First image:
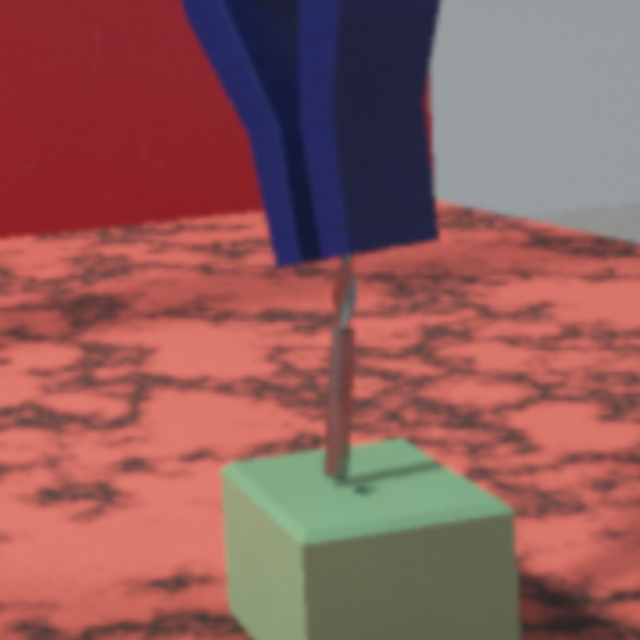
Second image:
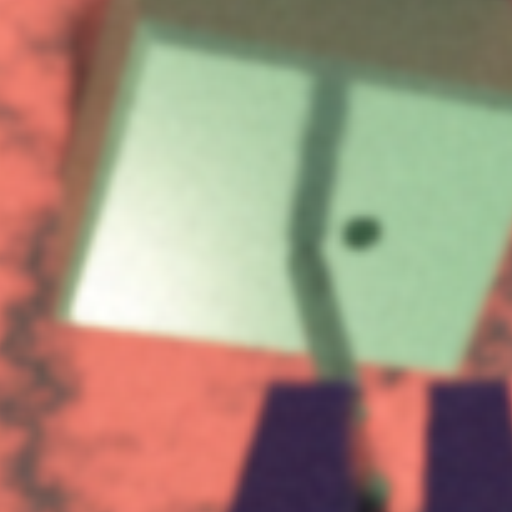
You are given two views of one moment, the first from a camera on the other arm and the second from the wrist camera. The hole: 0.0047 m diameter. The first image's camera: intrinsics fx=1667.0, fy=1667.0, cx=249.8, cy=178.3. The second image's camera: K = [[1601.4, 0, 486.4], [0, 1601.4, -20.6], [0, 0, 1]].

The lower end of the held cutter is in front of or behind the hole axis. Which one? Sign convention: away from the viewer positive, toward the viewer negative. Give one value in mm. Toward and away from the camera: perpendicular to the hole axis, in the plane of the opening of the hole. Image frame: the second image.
+0.7

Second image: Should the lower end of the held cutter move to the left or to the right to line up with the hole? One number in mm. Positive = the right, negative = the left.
+6.5

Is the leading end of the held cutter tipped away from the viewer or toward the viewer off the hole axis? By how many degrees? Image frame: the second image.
5.7° away

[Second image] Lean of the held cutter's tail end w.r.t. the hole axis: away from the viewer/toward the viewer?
toward
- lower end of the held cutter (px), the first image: [336, 476]
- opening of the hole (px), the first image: [367, 490]
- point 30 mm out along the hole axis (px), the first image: [358, 318]
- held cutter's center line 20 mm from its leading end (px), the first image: [341, 362]
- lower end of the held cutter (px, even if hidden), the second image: [305, 259]
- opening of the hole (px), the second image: [361, 232]
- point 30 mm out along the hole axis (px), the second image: [408, 417]
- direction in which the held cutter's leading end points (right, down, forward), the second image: [-0.24, -0.33, 0.91]
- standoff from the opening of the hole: 1.5 mm
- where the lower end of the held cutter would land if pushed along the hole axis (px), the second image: [303, 252]
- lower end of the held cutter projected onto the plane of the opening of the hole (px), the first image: [336, 484]

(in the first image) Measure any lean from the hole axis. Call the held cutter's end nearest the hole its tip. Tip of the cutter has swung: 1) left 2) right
1

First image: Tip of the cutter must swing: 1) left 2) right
2
